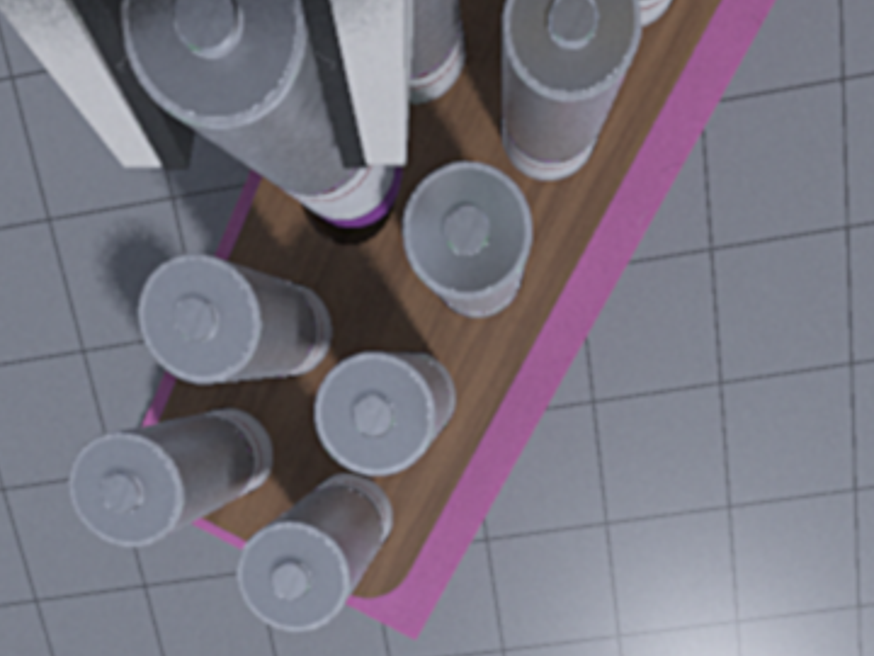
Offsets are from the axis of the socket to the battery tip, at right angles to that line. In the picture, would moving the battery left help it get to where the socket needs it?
Yes
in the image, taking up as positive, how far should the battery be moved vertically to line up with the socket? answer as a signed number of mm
-1 mm
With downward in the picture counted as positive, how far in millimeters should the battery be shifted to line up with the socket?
+1 mm
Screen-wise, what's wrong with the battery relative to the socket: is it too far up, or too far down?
It's too far up on the screen.
